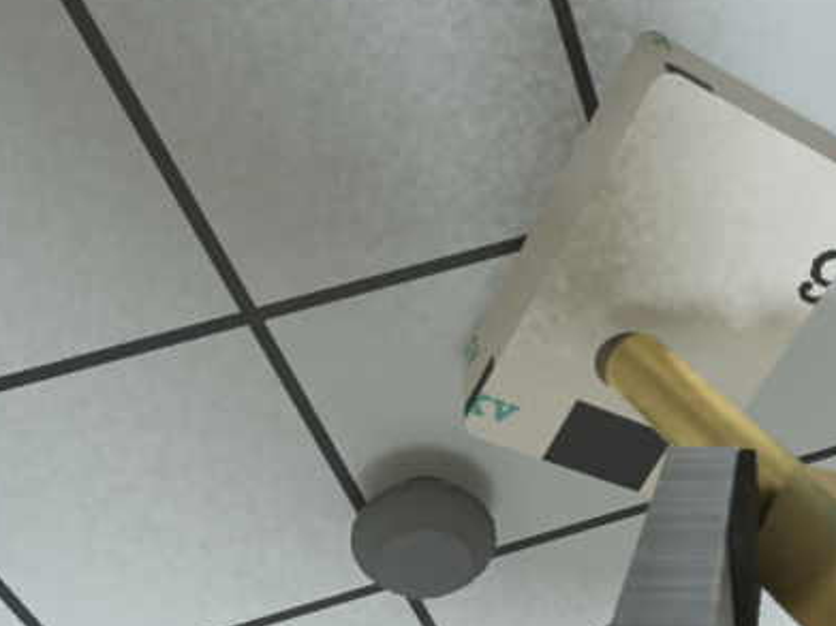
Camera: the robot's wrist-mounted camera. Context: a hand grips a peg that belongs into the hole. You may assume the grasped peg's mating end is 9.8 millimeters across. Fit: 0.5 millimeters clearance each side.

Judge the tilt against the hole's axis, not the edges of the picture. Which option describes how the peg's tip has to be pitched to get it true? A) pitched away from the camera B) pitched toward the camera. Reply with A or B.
A
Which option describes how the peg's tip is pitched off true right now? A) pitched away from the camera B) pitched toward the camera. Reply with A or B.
B
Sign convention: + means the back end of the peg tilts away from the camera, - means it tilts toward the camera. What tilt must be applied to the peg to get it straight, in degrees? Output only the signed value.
-3
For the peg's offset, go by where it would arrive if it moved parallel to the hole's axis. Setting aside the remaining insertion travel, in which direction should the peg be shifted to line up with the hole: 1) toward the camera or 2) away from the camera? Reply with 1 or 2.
2
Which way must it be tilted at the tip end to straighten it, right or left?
right
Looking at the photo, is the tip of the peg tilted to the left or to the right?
To the left.
